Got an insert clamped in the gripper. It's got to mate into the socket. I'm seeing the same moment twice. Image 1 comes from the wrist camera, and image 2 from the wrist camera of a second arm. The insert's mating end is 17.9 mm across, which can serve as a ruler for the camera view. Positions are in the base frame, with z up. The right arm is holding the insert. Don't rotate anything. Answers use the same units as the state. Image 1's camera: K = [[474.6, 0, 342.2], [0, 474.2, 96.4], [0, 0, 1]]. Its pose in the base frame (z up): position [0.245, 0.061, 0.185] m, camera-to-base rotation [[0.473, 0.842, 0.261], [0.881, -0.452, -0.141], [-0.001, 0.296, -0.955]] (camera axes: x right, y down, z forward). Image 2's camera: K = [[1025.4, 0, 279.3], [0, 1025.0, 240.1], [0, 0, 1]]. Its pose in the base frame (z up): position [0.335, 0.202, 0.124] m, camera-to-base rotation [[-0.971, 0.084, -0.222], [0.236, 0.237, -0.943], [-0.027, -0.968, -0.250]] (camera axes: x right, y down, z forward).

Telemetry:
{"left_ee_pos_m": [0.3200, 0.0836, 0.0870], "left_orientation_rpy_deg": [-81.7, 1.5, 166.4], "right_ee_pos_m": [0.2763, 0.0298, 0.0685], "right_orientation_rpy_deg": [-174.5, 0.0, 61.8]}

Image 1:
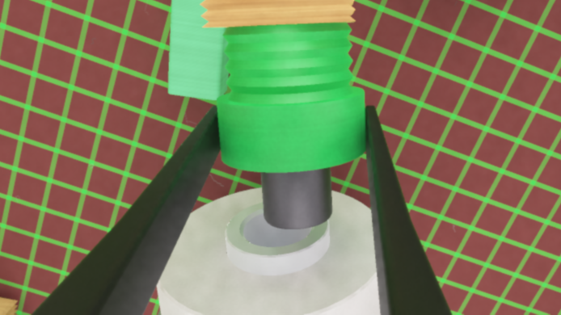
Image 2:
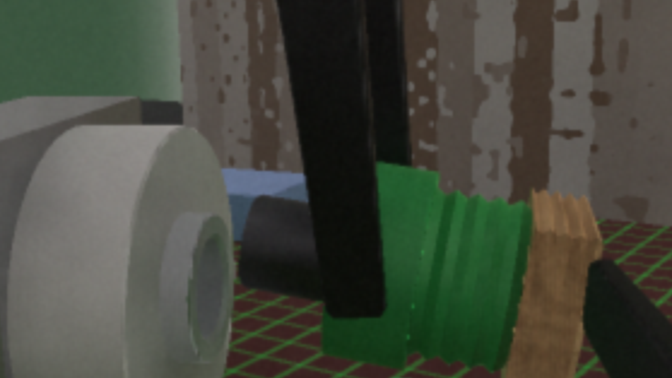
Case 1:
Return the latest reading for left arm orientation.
[-81.7, 1.5, 166.4]
